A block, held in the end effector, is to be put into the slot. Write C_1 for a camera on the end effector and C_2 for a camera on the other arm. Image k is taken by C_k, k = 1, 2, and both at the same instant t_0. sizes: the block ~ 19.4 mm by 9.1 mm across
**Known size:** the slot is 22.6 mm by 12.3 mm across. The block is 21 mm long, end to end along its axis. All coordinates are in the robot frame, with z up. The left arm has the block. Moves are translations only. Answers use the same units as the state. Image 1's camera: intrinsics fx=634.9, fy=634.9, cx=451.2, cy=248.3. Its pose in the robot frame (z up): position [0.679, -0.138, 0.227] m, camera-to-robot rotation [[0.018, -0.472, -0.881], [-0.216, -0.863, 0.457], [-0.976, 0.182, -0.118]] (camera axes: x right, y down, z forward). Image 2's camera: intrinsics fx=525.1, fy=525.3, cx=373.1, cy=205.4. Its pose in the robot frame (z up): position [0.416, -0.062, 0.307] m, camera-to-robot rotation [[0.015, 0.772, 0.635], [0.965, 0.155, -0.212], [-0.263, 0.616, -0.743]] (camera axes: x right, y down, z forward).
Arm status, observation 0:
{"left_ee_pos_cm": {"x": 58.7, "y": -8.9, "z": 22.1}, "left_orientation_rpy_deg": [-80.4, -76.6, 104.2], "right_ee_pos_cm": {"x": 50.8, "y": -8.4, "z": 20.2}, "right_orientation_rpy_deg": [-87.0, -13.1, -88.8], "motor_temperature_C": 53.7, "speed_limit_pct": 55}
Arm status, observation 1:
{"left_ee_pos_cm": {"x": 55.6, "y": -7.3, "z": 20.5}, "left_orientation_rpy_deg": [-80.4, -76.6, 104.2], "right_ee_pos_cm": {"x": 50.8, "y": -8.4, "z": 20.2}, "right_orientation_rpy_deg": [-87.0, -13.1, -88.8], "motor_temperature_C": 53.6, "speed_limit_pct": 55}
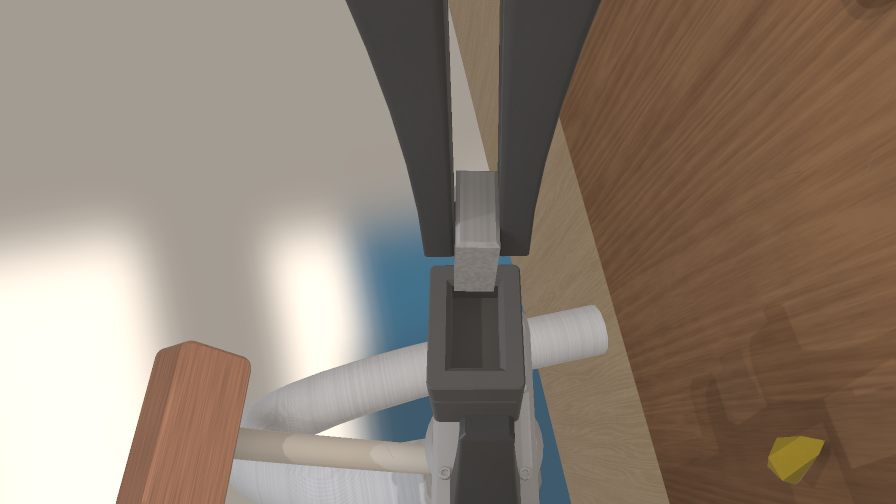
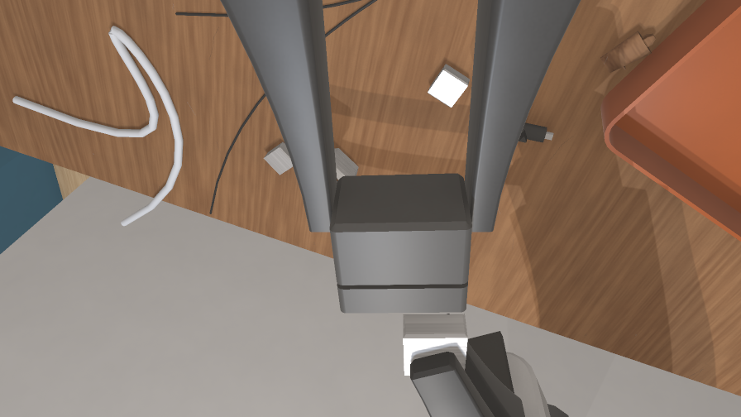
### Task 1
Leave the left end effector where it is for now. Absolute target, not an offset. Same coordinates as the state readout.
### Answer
{"x": 55.6, "y": -7.3, "z": 20.5}
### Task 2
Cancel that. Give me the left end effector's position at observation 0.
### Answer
{"x": 58.7, "y": -8.9, "z": 22.1}
